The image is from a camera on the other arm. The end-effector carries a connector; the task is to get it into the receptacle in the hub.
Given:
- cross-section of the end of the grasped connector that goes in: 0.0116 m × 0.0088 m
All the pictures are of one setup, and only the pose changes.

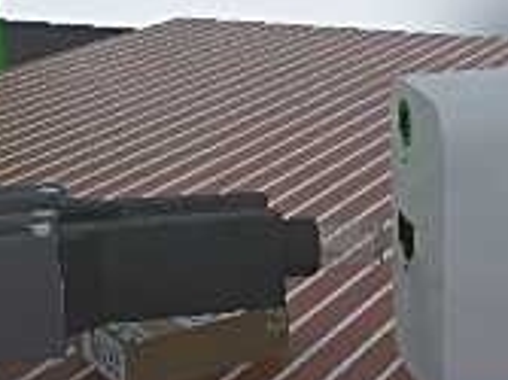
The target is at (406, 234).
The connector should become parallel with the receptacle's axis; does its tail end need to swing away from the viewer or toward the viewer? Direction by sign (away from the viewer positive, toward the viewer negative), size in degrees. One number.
-2
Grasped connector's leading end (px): (379, 241)
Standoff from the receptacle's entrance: 7.5 mm

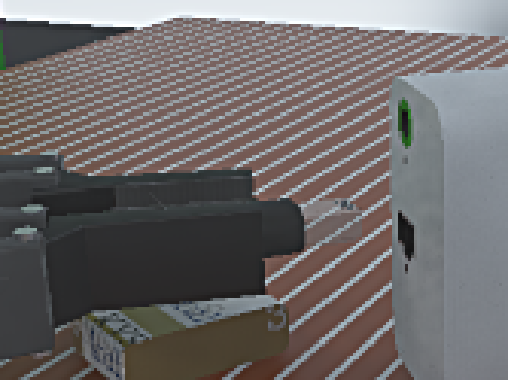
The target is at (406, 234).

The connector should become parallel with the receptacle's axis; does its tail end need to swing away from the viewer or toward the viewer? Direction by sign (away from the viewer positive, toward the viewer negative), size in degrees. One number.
7
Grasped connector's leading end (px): (353, 216)
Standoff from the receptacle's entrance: 8.9 mm

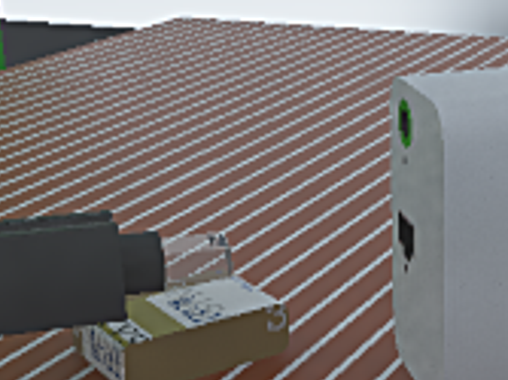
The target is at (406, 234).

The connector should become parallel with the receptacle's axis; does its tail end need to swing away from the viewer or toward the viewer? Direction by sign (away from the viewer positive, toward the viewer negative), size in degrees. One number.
0
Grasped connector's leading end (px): (228, 253)
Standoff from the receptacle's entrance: 42.3 mm

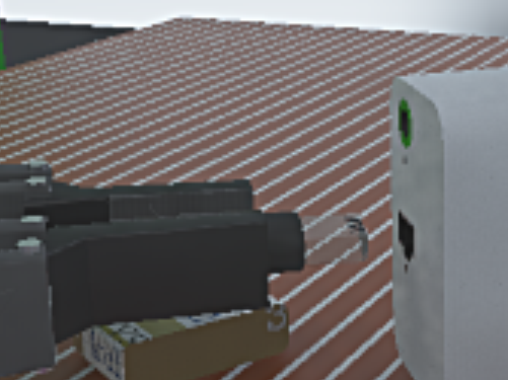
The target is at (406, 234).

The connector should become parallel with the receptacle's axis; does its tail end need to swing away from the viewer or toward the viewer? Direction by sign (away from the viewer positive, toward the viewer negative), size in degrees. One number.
-2
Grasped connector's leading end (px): (363, 236)
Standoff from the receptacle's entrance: 9.9 mm

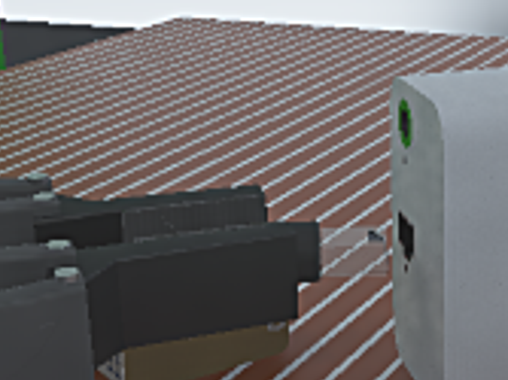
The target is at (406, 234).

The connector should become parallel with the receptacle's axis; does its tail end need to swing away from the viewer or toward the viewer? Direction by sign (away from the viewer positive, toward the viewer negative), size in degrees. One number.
-12
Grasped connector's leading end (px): (386, 248)
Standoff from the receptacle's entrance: 7.2 mm

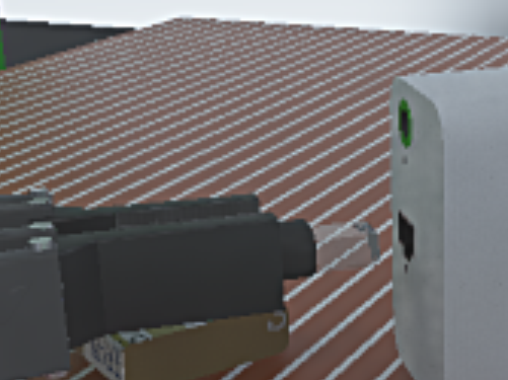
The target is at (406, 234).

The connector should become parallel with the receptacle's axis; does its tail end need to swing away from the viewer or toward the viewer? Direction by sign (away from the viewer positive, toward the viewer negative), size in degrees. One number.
0
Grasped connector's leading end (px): (373, 240)
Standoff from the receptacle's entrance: 8.6 mm

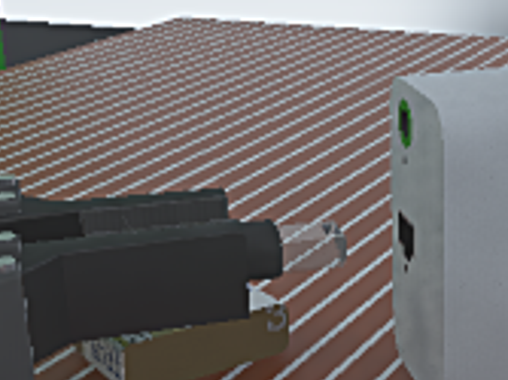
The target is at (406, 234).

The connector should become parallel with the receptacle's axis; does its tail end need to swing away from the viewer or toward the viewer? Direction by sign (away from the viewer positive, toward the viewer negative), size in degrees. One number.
0
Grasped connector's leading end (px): (340, 241)
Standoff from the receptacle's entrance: 16.0 mm

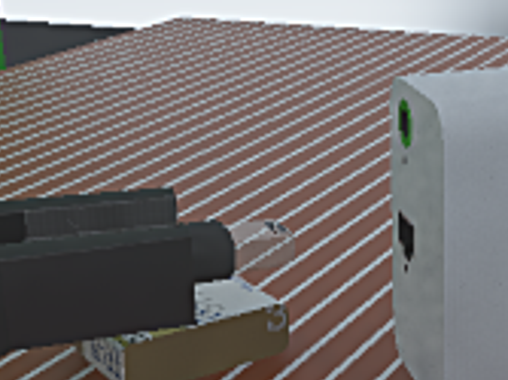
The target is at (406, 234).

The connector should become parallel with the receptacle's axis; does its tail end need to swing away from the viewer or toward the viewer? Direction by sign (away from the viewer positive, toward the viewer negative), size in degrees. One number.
13
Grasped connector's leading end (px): (284, 239)
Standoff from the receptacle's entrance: 28.8 mm
